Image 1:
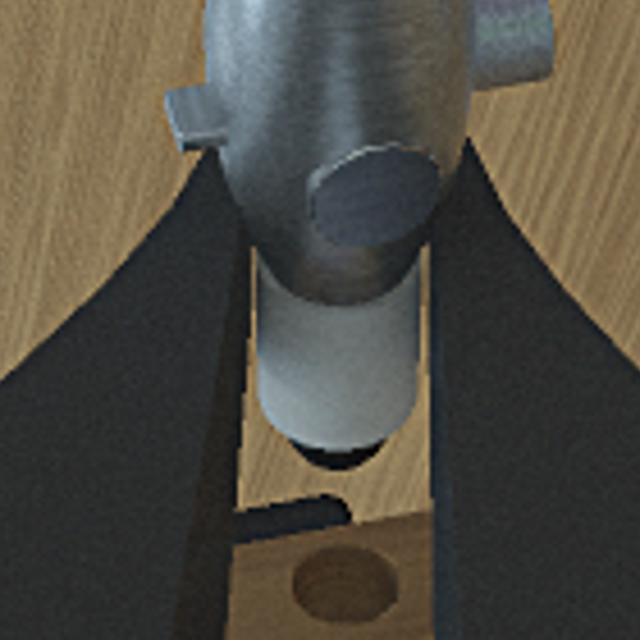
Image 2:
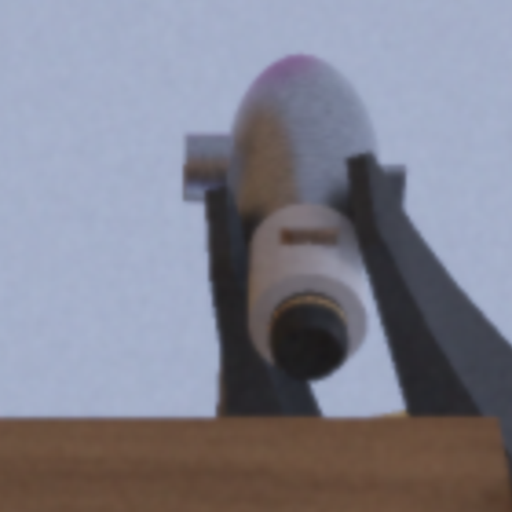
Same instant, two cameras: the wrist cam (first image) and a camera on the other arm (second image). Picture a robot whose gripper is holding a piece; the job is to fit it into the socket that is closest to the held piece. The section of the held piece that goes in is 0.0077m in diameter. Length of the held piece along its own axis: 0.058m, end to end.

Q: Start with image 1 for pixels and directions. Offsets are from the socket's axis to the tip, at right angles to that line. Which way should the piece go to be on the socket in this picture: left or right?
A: right
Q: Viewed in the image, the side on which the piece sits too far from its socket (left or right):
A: Left
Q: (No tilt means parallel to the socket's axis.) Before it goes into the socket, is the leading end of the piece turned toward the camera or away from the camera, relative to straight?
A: away
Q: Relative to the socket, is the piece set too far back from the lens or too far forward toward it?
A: Too far back from the lens, 4 mm.
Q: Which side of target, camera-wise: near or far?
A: Far.
